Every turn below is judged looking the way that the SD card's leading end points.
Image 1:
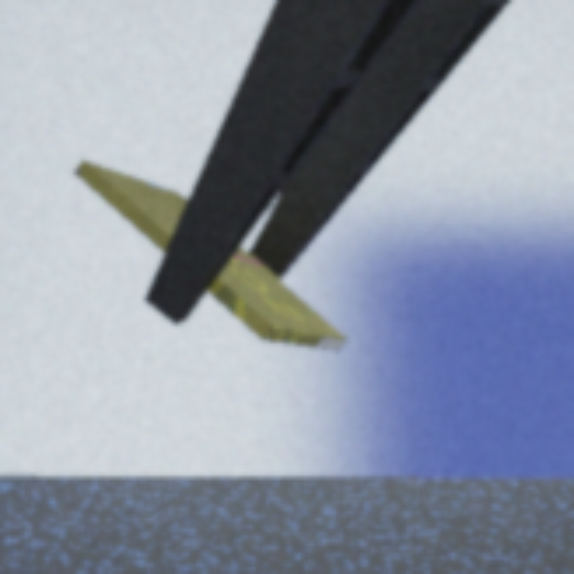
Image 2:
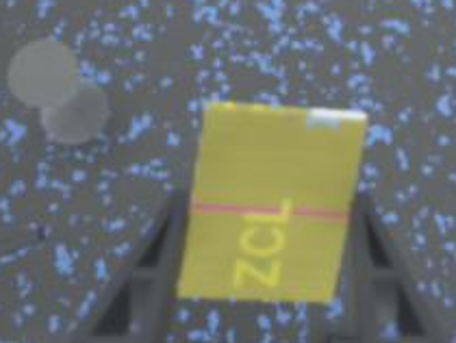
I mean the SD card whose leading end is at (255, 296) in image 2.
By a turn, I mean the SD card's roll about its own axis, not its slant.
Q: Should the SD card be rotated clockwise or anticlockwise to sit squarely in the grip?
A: clockwise

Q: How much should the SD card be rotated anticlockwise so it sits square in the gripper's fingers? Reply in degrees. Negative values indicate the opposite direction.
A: -8.4
